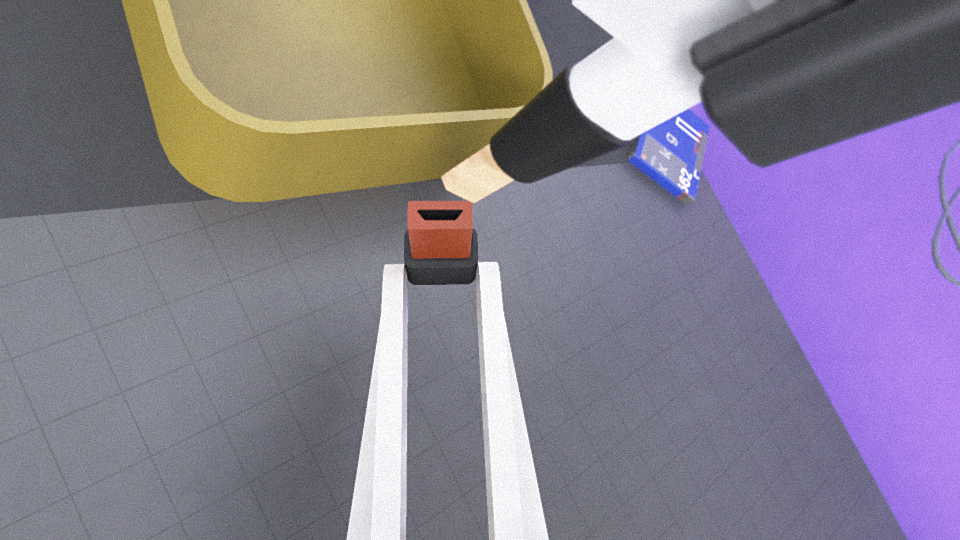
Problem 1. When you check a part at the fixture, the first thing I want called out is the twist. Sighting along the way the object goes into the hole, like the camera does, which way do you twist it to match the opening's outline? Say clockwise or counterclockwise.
counterclockwise
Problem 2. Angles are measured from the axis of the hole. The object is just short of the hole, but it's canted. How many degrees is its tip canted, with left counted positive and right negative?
+34.7°
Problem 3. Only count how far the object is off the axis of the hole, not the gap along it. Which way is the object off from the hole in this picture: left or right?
right
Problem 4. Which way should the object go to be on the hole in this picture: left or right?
left
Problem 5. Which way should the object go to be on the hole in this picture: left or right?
left
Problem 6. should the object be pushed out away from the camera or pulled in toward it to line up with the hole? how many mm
pushed out away from the camera, 3 mm
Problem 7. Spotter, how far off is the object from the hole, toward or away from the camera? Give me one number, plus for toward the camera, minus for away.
+3 mm
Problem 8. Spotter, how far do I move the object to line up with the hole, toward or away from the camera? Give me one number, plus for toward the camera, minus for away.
-3 mm
